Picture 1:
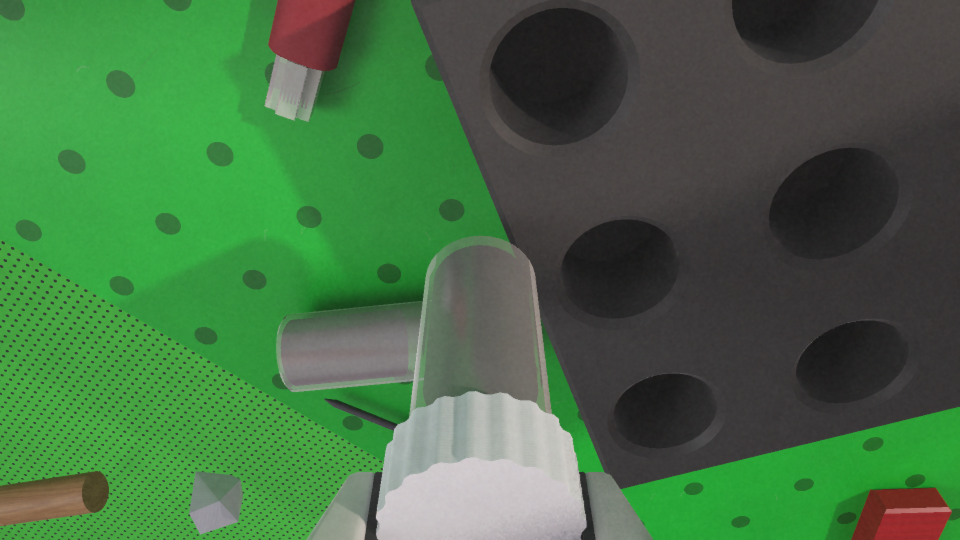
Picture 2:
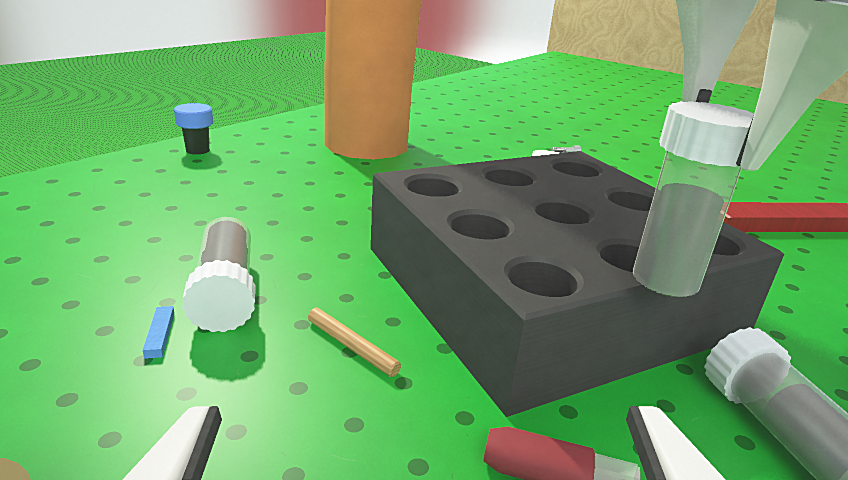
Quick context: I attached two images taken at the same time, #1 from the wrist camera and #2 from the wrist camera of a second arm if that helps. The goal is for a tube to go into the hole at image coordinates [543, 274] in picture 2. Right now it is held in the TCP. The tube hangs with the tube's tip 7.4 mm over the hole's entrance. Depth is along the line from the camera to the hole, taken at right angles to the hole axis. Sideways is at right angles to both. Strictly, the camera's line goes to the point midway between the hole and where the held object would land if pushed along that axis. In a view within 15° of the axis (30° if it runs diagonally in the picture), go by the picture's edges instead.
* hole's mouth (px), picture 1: (559, 83)
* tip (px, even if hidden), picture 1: (480, 280)
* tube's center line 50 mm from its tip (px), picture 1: (480, 453)
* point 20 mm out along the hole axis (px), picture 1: (570, 120)
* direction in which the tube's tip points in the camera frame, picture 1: [0.00, -0.54, 0.84]
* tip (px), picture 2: (665, 280)
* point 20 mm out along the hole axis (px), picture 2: (552, 230)
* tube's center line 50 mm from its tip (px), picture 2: (704, 155)
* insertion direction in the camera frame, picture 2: [-0.07, 0.88, 0.47]
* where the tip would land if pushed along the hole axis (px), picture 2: (659, 297)
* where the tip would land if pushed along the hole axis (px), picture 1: (480, 262)
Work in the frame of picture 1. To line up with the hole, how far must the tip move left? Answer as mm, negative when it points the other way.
-20.5
